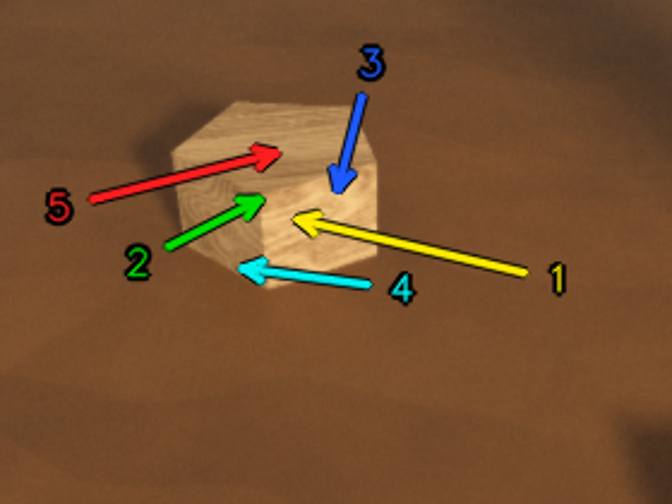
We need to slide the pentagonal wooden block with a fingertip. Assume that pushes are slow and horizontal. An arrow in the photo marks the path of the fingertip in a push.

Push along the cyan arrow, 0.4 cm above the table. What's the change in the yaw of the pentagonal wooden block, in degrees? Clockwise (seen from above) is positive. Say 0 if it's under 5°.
32
